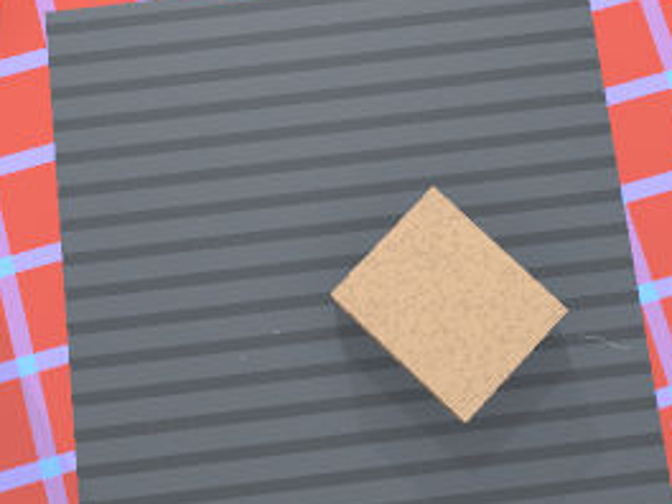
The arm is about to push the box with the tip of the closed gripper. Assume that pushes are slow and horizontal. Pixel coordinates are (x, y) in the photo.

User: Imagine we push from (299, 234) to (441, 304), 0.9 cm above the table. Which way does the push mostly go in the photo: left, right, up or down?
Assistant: right

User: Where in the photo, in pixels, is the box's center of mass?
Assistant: (445, 304)

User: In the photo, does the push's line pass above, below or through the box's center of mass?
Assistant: Through it

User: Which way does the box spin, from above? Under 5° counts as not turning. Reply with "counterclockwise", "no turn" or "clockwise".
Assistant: no turn
